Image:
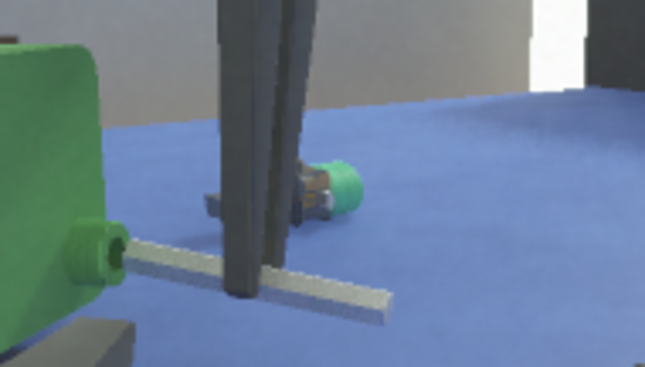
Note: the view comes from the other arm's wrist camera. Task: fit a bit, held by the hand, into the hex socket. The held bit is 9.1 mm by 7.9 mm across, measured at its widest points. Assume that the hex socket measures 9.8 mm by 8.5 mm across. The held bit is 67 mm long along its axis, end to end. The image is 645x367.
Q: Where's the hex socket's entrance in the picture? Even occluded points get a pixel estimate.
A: [116, 254]

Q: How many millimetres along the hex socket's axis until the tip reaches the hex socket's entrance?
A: 2.3 mm

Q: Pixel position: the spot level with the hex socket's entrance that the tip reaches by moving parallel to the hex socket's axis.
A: [120, 254]

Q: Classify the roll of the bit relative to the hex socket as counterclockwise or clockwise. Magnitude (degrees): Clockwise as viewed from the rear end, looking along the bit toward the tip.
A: Unclear from this view: probably between 42 degrees clockwise and 2 degrees counterclockwise. A closer look or another angle would help.

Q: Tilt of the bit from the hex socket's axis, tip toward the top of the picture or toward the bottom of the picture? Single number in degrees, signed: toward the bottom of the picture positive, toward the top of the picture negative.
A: -8

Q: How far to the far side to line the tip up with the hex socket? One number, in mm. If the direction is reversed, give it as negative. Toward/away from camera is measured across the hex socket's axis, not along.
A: -2.1

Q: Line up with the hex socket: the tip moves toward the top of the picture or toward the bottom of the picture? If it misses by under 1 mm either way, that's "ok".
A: ok

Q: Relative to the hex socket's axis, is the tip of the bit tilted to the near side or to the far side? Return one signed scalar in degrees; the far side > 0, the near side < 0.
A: -2

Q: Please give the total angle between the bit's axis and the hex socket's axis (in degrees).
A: 8 degrees
